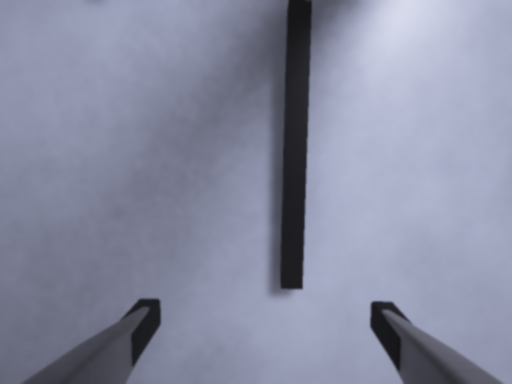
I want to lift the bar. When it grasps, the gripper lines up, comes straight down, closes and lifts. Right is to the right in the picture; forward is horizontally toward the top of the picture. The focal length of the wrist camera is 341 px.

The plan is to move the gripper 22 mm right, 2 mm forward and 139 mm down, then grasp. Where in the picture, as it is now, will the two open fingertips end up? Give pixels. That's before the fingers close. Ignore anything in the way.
[237, 237] and [345, 238]

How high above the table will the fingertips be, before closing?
13 mm

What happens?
It's held firmly, and lifts cleanly.

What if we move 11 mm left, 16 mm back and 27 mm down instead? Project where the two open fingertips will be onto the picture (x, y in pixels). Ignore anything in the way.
[157, 319] and [331, 321]

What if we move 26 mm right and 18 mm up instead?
[213, 334] and [455, 337]
